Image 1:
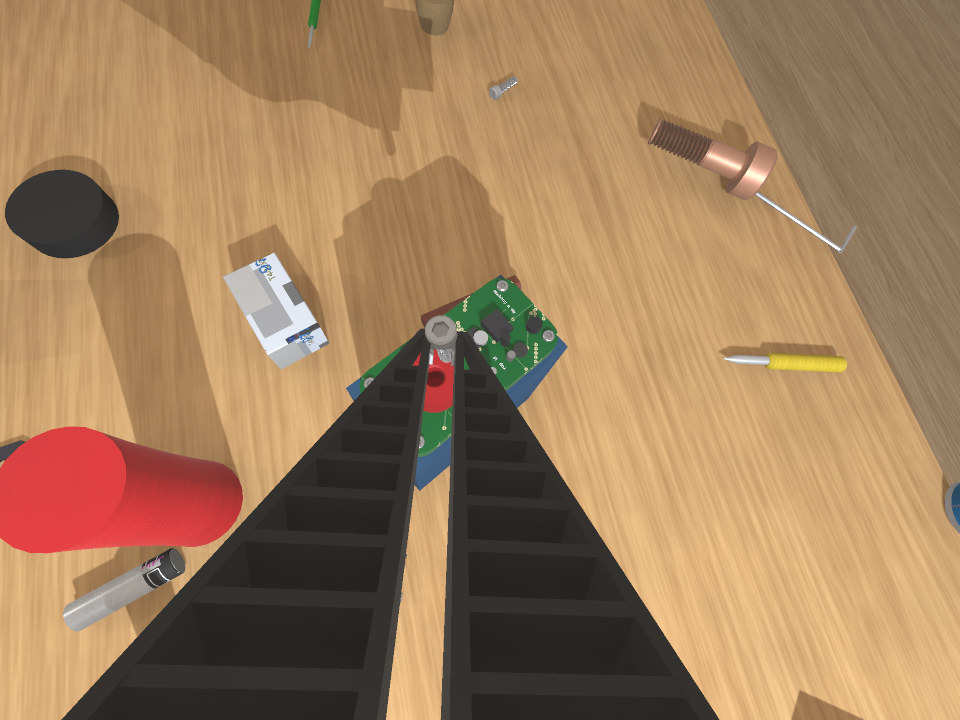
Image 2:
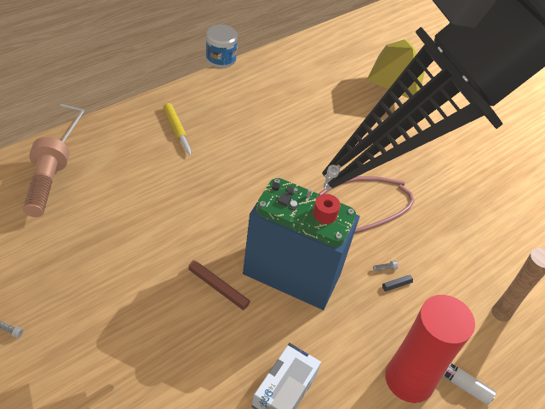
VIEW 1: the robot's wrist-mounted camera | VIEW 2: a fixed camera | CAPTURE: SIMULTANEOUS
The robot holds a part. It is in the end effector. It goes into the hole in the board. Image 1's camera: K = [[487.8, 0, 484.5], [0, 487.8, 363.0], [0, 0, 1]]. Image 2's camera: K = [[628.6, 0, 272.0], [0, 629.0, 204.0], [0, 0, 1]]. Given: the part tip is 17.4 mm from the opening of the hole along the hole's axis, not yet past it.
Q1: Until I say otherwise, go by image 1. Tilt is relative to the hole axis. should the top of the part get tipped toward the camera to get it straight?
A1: no
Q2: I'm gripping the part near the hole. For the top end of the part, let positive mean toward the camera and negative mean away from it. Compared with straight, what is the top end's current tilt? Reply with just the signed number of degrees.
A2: 2.2
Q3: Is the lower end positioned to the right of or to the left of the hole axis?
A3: right
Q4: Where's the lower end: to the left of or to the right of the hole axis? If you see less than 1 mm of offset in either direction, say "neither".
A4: right
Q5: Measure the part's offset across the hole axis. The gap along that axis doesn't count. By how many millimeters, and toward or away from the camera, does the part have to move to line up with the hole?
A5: 2.7 mm toward the camera.
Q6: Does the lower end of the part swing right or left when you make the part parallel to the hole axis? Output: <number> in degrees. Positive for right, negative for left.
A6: -6.6
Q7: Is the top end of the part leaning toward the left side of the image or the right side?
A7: Left side
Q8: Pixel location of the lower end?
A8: (447, 354)
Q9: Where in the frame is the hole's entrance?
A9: (434, 376)
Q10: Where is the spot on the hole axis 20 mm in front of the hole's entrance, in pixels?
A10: (435, 358)
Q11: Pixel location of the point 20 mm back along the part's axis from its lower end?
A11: (441, 334)
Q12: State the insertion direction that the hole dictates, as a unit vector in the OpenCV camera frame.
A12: [-0.11, 0.32, 0.94]
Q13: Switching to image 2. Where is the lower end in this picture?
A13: (326, 187)
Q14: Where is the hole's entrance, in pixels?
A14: (327, 203)
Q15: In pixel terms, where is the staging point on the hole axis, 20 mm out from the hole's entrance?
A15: (332, 187)
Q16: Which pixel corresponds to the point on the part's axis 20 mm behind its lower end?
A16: (332, 172)
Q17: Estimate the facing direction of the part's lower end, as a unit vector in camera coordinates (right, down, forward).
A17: [-0.18, 0.55, 0.81]
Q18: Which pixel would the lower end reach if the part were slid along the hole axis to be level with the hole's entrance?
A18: (323, 200)
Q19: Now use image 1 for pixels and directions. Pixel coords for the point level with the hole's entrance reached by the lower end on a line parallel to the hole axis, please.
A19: (445, 370)
